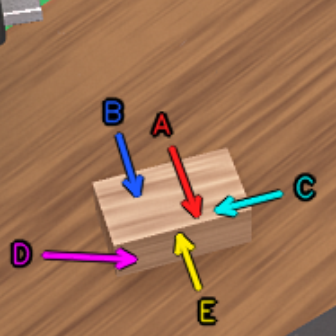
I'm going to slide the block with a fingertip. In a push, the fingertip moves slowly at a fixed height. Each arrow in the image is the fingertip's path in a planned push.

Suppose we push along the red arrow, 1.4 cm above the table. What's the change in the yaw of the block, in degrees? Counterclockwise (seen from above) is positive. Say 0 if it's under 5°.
-26
